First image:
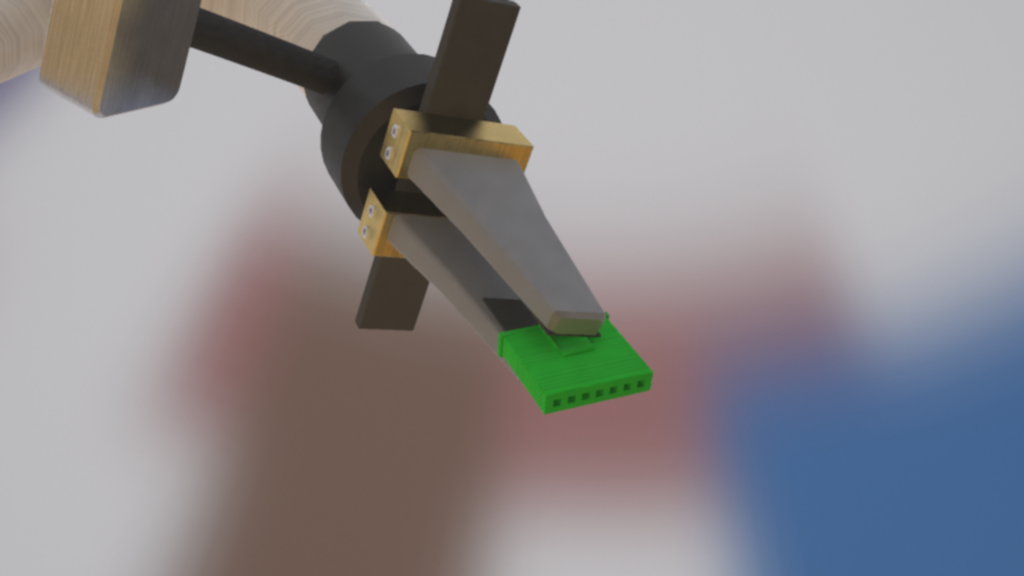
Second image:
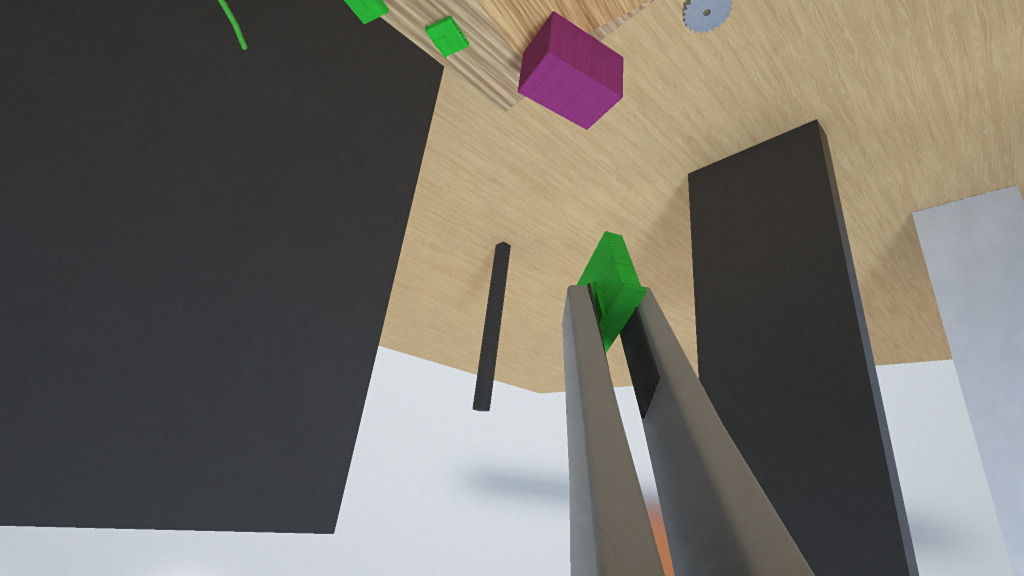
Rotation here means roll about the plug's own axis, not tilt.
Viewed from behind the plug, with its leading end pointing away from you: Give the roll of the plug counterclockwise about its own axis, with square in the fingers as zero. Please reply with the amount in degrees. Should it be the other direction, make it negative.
-15
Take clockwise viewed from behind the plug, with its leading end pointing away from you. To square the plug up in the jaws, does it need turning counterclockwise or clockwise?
counterclockwise
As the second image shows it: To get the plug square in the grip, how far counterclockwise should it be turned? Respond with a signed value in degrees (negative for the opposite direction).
15
